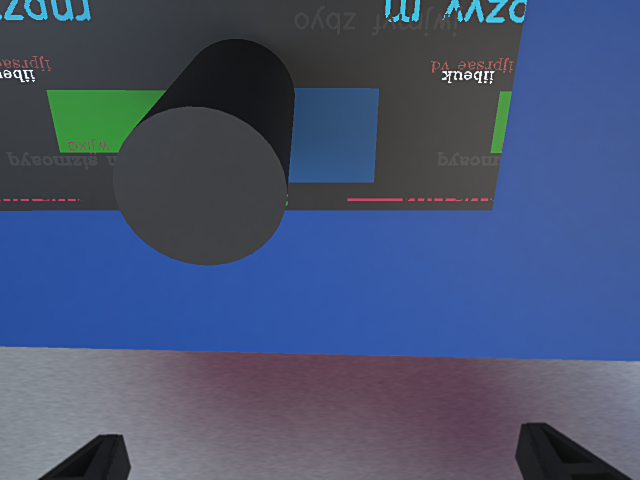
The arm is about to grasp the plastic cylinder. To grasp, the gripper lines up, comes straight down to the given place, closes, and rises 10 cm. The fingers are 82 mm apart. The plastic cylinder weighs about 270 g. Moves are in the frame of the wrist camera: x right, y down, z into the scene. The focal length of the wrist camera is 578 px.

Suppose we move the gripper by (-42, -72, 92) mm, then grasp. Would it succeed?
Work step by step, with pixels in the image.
Open fingertips: (97, 163) and (320, 158)
Their height above the table: 93 mm
Way in: clear.
The fingers overlap it by 26 mm from their tips.
Width at the pads: 56 mm
Once gripped, the pads press on it head-on.
Weight: about 270 g
Center of mass: (224, 134), 1 mm horizontally from the middle of where it's gripped
The pads can hold that.
Answer: Yes
